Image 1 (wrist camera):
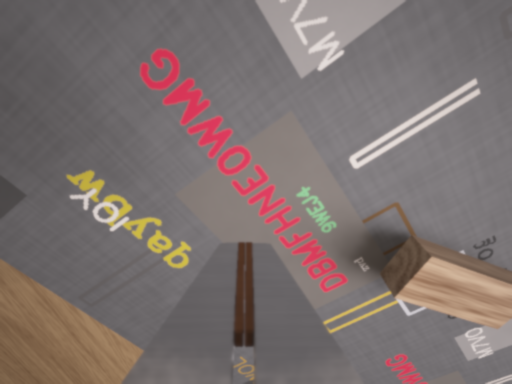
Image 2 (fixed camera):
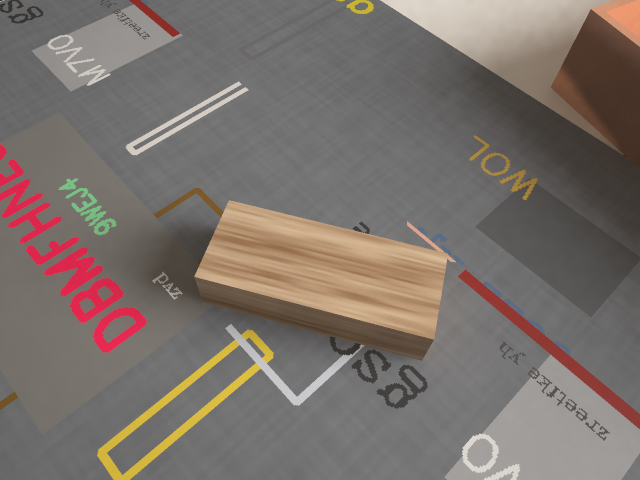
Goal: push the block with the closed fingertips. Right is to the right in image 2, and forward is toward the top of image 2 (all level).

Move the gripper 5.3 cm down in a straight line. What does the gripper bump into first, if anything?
The table
